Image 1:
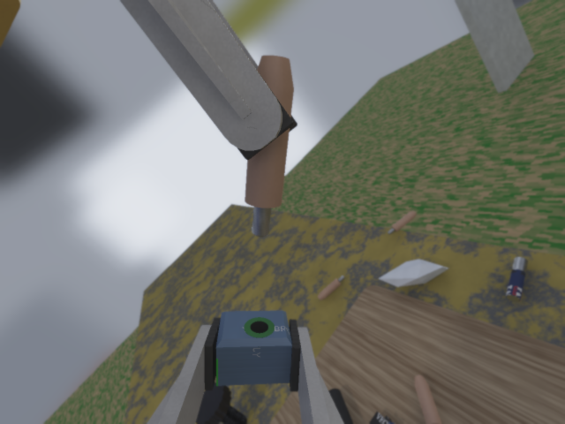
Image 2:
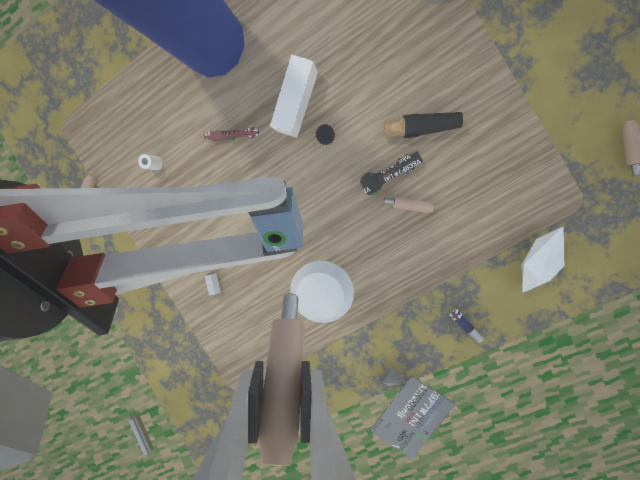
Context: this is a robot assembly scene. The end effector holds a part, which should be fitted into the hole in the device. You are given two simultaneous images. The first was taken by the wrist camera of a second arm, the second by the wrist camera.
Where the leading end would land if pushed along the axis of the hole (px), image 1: (257, 311)
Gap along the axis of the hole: 28.6 mm

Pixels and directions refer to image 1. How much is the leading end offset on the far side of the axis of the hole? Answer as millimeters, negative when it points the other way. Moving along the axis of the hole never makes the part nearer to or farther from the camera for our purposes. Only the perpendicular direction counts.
8.1

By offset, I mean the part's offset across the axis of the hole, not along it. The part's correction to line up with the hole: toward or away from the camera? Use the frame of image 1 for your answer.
Toward
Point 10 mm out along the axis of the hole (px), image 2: (273, 257)
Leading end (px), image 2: (291, 295)

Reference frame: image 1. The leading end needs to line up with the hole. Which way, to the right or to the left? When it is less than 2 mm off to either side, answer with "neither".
neither

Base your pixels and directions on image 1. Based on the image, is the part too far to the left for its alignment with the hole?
Yes
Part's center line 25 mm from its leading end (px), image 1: (267, 156)
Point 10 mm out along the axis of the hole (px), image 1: (260, 299)

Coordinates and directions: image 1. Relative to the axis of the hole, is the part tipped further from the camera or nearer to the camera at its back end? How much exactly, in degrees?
3.6 degrees nearer

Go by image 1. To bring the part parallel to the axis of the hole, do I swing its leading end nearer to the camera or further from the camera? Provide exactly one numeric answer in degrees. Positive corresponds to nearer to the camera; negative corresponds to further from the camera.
3.6
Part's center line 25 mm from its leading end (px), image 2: (284, 366)
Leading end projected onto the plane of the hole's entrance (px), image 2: (293, 235)
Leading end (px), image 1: (260, 234)

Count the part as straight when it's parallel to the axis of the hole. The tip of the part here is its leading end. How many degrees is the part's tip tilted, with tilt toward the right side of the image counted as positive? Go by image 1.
-2.7°

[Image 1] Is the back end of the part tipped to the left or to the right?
right
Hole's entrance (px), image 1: (259, 327)
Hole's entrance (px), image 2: (274, 238)
